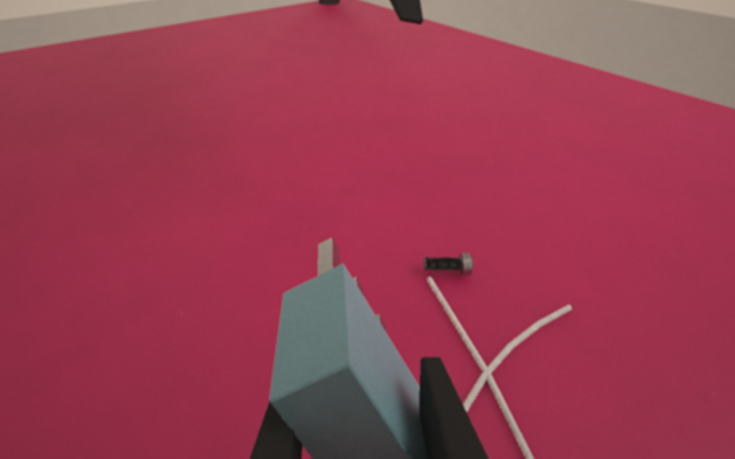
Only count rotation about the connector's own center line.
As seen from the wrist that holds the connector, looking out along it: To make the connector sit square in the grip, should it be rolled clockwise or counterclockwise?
Clockwise
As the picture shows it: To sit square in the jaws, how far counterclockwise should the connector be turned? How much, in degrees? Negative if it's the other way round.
-28
